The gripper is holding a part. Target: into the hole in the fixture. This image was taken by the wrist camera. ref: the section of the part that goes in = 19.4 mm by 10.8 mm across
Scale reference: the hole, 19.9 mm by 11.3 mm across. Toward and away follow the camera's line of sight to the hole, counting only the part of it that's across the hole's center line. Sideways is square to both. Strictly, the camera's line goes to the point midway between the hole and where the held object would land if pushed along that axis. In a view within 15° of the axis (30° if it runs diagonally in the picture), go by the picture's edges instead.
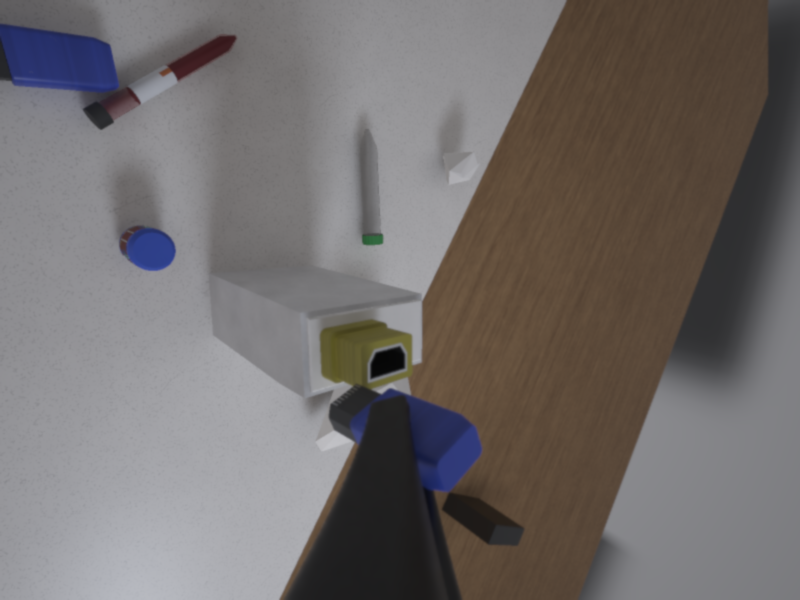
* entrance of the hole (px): (388, 361)
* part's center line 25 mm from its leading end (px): (388, 423)
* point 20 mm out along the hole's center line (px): (421, 373)
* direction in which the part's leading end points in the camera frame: [-0.66, -0.10, 0.74]
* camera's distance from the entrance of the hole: 17.8 cm

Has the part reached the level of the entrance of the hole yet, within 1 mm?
yes
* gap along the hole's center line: 0.4 mm
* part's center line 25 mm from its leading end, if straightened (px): (389, 426)
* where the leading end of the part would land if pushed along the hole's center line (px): (347, 403)

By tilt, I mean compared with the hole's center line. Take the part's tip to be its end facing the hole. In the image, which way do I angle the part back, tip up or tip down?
Tip up

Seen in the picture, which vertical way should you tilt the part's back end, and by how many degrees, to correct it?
Down, 2°

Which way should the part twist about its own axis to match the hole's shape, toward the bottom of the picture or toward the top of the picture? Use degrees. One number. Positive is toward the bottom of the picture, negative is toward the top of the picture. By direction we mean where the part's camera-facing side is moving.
-21

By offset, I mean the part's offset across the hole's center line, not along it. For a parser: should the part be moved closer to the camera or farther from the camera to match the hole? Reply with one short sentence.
It should be moved farther from the camera.

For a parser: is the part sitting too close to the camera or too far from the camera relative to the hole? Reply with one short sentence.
It is too close to the camera.

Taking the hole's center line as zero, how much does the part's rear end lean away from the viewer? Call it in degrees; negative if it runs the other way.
-1
